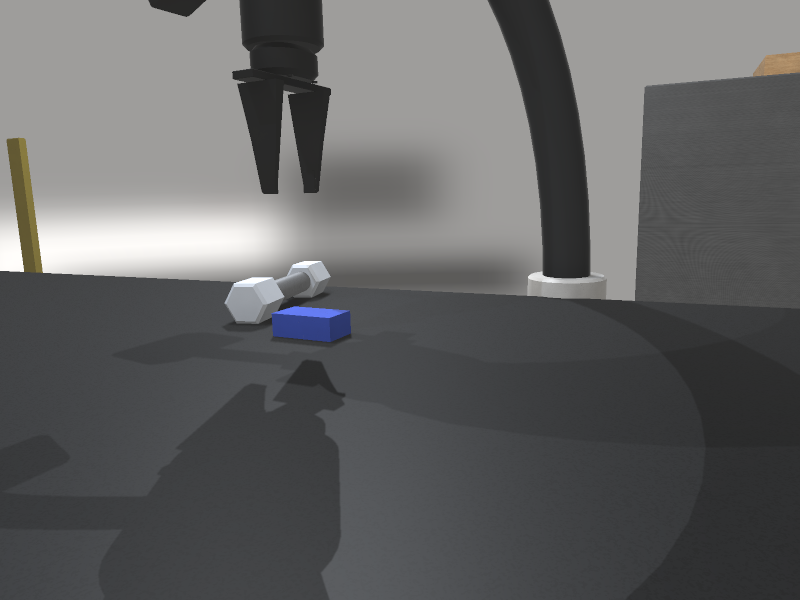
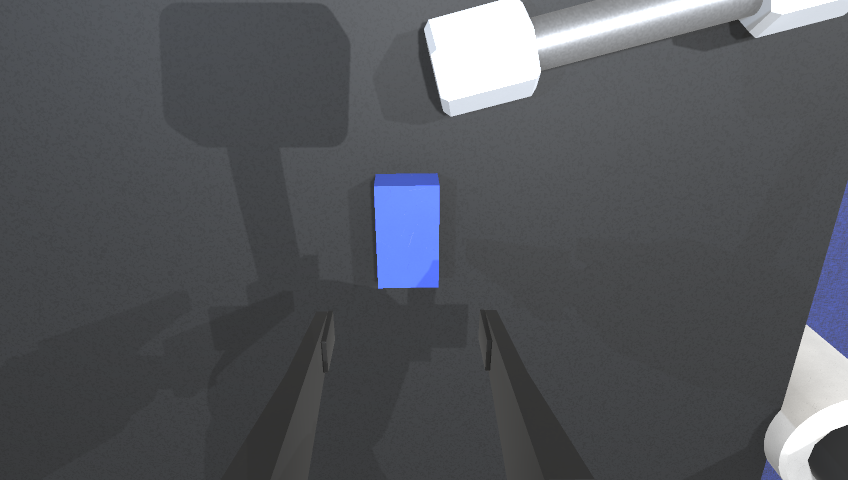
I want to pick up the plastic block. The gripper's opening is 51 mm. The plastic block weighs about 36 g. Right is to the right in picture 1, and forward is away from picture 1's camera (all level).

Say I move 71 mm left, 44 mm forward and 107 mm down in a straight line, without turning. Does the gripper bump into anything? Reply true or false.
true
